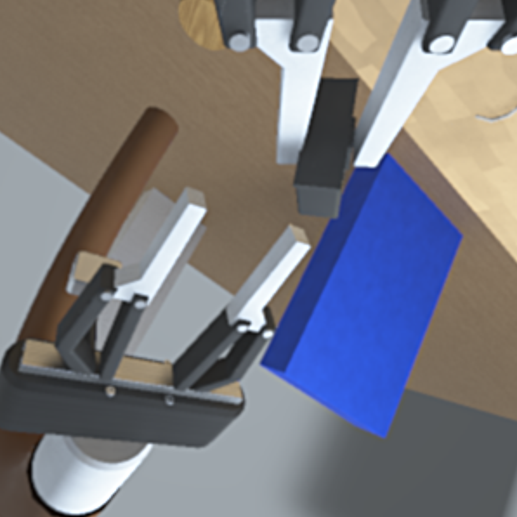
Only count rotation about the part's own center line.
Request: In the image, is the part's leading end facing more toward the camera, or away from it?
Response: Away
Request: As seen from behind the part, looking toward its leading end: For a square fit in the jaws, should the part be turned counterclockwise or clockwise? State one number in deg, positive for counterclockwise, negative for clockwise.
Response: 9.0
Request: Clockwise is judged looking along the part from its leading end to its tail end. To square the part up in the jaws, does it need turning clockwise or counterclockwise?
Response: Clockwise
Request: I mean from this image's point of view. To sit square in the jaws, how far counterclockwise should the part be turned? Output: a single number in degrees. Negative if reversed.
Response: 9.0
